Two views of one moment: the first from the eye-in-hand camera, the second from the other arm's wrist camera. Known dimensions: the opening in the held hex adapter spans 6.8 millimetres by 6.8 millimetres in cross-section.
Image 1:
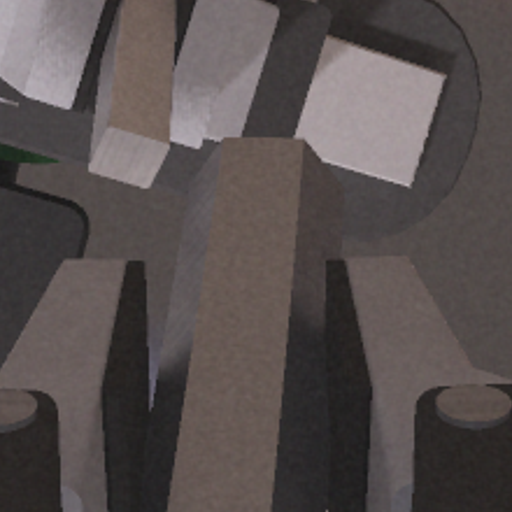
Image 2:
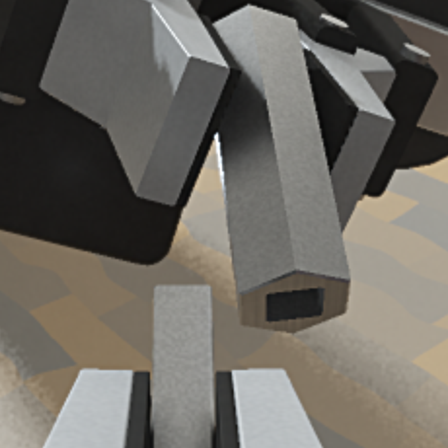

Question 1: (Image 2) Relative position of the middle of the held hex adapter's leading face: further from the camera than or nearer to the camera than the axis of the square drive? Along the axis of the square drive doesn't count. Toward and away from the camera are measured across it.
further
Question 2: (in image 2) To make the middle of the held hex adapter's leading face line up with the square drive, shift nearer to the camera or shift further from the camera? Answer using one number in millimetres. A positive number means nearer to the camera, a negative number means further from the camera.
4.3
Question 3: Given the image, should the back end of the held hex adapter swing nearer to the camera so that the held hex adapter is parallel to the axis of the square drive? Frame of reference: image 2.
no
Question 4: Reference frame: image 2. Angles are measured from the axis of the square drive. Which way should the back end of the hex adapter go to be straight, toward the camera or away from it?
Away from the camera, by 4°.
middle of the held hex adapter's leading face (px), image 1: (267, 183)
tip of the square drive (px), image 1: (128, 158)
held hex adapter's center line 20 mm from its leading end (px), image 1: (248, 352)
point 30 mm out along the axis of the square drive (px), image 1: (107, 415)
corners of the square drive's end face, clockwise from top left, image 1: (107, 125), (171, 144), (148, 189), (86, 171)
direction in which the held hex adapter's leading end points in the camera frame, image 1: [0.12, -0.62, 0.78]
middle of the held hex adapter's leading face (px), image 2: (294, 305)
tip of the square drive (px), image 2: (182, 302)
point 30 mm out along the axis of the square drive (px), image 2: (182, 108)
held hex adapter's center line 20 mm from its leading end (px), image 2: (271, 167)
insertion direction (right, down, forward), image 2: [-0.01, 0.75, -0.66]
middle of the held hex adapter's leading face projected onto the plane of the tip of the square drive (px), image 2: (295, 318)
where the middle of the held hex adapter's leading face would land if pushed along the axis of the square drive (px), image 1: (266, 170)
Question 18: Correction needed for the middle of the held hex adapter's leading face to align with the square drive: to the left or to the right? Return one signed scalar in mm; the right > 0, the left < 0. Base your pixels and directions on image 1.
-13.3
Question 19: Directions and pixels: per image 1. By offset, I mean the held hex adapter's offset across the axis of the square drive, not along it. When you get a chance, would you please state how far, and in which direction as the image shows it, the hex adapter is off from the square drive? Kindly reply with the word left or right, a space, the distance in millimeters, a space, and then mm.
right 13.3 mm
